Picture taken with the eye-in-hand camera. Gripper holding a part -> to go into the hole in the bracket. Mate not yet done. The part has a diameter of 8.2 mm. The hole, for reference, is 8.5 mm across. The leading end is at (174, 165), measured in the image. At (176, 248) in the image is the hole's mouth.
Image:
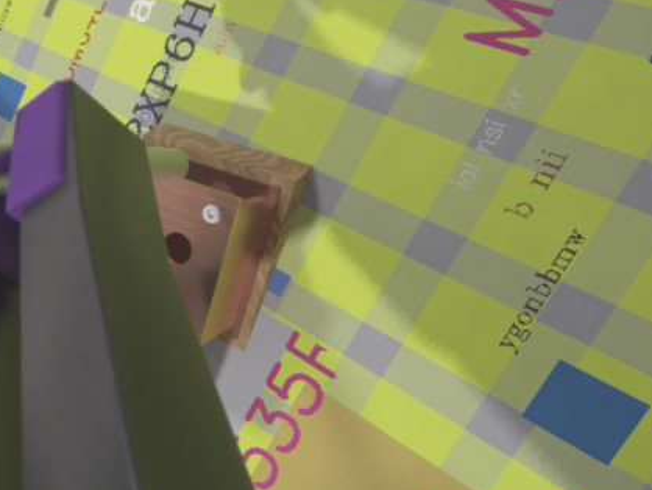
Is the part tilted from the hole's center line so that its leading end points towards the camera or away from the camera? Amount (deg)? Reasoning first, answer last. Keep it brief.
If it were straight, the part would be seen about 29° from end-on
It's seen about 24° from end-on
Its rear end leans 29 - 24 = 5° towards the camera, so its leading end points away from the camera
Answer: Away, 5°
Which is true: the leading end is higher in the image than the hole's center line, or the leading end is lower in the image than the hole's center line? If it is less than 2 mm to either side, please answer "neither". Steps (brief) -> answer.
Leading end at (174, 165), hole at (176, 248)
Gap along the axis ≈ 6.5 mm
Pushed straight in, it lands at (187, 163)
Its miss has a component of 80.2 px up in the image
Scale that way ≈ 3.95 px/mm
Offset = 80.2 / 3.95 = 20.3 mm
Answer: Higher
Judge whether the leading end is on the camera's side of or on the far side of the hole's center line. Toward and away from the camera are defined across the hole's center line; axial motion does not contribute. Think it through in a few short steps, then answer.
Leading end at (174, 165), hole at (176, 248)
Gap along the axis ≈ 6.5 mm
Pushed straight in, it lands at (187, 163)
Its miss has a component of 29.4 px towards the camera
Scale that way ≈ 3.5 px/mm
Offset = 29.4 / 3.5 = 8.4 mm
Answer: Camera's side
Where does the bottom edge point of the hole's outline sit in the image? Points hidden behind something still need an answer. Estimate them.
(180, 264)
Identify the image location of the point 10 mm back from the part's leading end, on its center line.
(155, 165)
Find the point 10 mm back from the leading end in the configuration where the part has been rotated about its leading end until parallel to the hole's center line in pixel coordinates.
(152, 167)
